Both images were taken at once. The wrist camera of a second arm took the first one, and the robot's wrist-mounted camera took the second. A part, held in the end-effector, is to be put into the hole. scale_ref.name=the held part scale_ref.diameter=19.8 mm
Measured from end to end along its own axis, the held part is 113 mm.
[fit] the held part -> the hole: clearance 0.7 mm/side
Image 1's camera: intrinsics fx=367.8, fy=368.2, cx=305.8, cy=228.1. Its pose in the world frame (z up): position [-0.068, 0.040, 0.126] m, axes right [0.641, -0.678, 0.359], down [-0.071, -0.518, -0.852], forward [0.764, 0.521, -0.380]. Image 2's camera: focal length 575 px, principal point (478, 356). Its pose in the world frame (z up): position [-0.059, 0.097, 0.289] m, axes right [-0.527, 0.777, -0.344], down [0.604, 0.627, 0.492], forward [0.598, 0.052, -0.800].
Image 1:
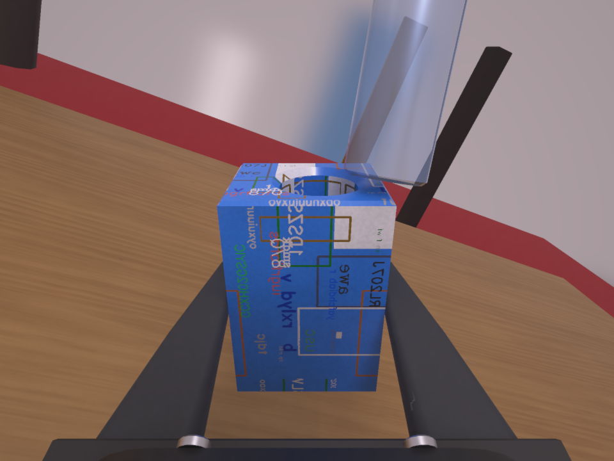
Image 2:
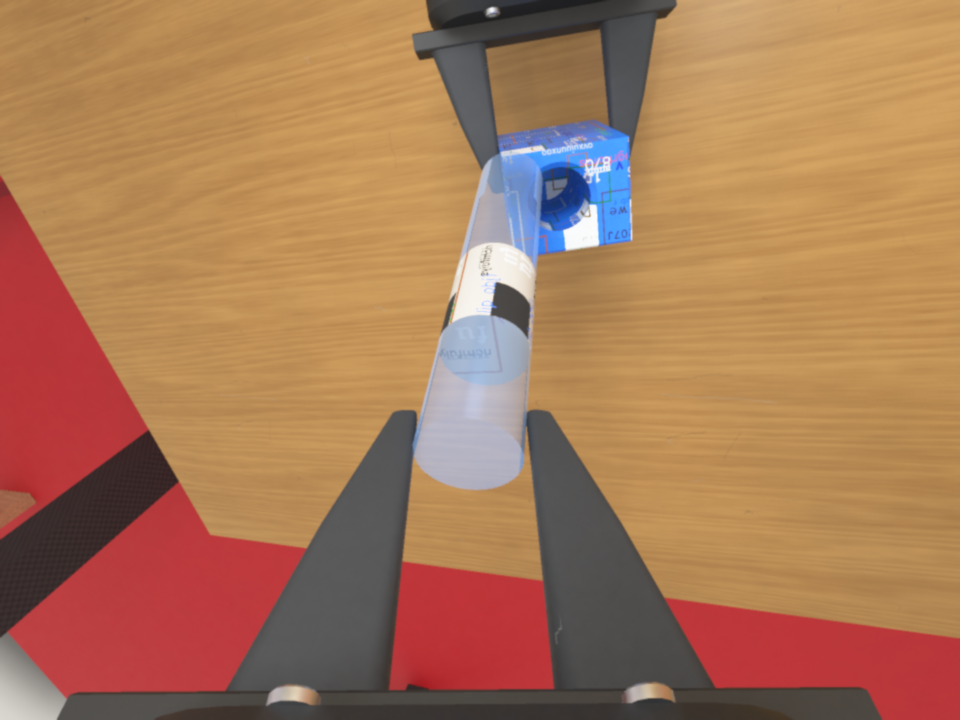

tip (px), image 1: (383, 179)
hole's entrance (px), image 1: (318, 179)
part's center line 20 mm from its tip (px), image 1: (401, 92)
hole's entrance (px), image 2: (559, 201)
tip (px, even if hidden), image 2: (511, 180)
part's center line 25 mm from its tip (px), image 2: (505, 217)
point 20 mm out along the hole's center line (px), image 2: (568, 215)
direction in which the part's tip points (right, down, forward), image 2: [0.11, -0.66, 0.74]
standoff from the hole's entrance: 3 mm
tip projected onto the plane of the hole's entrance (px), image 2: (511, 178)
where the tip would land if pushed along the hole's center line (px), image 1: (382, 191)
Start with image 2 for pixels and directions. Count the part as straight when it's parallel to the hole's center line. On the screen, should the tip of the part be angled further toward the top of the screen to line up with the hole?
No
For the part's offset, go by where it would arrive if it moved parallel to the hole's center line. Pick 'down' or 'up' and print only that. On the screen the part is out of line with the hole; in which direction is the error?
up
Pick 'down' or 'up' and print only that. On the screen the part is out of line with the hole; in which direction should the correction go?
down
